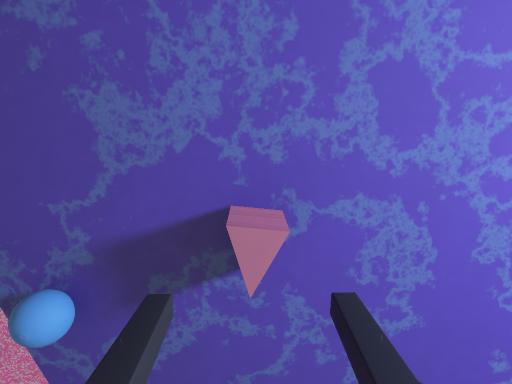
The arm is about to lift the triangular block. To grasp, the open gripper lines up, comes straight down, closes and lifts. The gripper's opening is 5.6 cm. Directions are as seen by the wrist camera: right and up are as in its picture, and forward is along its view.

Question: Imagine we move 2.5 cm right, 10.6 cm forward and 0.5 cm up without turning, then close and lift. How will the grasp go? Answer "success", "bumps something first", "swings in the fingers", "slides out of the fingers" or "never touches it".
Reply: bumps something first

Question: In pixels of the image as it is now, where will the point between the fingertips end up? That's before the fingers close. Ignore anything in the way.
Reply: (287, 240)
